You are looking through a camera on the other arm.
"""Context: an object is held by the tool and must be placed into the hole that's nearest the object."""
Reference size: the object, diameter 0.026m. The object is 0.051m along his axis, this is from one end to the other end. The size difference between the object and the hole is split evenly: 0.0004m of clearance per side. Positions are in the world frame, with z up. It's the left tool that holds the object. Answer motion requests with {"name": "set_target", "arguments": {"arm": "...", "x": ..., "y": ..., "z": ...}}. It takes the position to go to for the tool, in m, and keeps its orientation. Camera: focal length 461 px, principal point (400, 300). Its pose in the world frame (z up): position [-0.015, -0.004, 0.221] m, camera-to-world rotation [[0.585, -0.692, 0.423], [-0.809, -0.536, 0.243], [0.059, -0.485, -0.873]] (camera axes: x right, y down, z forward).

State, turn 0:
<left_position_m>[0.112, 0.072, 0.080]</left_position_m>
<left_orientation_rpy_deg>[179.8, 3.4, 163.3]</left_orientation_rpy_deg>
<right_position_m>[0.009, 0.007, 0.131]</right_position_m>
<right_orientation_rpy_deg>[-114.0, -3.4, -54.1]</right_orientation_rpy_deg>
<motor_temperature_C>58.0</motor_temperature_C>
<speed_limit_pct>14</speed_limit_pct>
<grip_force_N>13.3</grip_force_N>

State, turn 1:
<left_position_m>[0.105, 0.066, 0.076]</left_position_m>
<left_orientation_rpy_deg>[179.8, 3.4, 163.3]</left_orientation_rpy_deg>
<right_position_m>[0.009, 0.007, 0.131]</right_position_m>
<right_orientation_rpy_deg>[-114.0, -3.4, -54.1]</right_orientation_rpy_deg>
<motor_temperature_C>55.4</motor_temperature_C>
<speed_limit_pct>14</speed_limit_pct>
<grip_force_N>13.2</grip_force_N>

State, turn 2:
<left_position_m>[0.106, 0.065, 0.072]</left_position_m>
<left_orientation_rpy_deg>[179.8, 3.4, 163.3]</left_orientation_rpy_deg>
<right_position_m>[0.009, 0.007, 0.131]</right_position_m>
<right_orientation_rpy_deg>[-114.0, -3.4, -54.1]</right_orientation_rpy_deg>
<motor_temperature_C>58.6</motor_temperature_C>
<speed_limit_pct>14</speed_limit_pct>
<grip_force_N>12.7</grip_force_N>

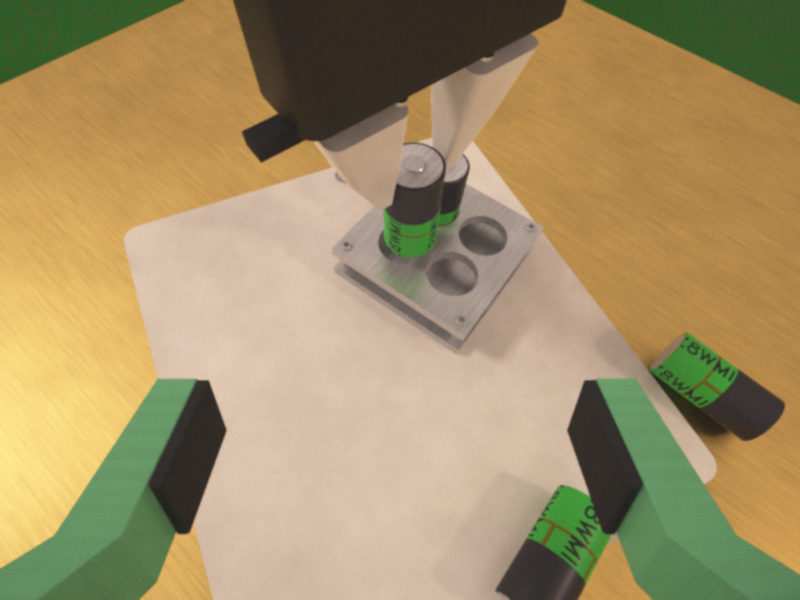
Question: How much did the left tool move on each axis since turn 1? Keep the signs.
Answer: [0.001, -0.001, -0.004]

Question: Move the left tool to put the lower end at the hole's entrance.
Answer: {"name": "set_target", "arguments": {"arm": "left", "x": 0.108, "y": 0.069, "z": 0.061}}
